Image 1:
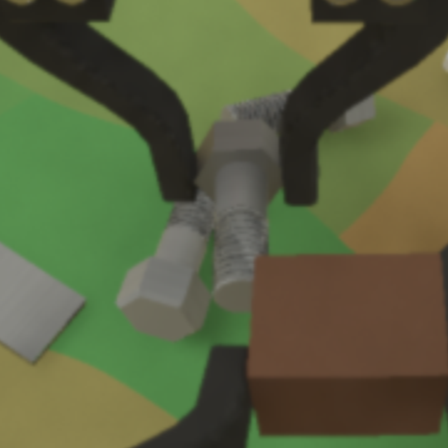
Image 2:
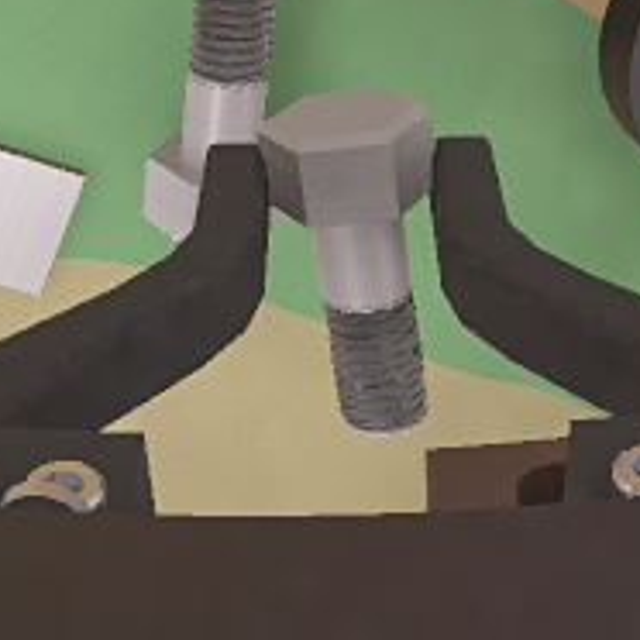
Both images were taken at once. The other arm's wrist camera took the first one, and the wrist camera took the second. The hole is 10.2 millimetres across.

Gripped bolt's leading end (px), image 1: (241, 296)
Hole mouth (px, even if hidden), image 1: (351, 287)
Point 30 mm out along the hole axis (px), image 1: (349, 143)
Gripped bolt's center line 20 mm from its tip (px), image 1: (241, 210)
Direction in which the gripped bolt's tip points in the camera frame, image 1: [0.08, 0.61, -0.79]
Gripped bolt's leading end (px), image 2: (385, 414)
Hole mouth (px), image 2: (562, 491)
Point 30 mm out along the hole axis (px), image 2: (568, 262)
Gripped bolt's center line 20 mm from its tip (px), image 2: (363, 259)
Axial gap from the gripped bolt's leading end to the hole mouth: 4.9 mm
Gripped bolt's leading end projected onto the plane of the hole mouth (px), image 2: (387, 446)
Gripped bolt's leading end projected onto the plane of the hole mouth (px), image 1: (239, 321)
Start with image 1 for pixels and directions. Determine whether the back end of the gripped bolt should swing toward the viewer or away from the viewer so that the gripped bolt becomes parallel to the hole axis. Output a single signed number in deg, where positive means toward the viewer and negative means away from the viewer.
+5.4
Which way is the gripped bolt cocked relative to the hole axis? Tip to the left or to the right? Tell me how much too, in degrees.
Right, 3.8 degrees
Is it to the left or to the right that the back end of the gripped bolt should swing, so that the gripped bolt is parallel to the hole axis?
Right
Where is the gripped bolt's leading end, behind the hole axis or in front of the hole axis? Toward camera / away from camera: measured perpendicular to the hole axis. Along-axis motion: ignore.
Behind
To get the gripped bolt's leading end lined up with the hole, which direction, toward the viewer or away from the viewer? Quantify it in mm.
Toward, 11.6 mm
